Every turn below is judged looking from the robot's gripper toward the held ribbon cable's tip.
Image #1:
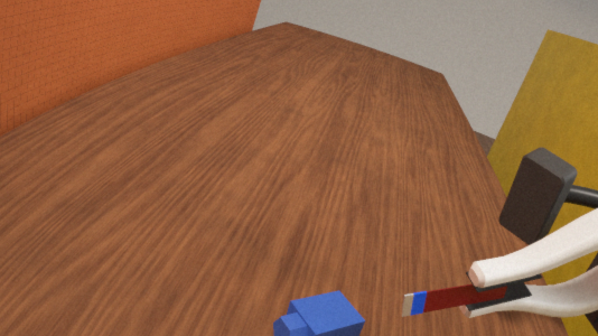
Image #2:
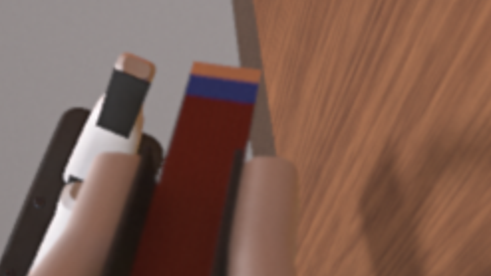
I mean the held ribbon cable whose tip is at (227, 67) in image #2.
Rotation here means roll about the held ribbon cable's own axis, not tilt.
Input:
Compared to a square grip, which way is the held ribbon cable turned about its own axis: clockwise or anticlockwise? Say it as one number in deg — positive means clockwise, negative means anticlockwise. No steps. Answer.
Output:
+8
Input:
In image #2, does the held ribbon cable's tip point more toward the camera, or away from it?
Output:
Away
